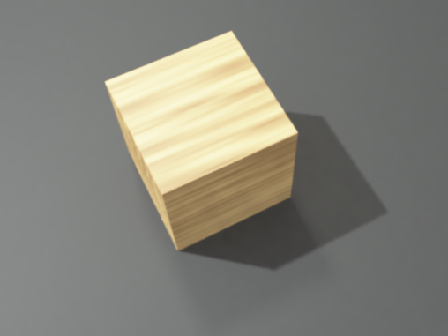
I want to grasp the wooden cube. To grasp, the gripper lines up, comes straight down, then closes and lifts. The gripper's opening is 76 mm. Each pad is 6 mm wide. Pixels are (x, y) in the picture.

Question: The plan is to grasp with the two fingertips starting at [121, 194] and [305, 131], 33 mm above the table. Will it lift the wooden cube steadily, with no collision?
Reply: Yes
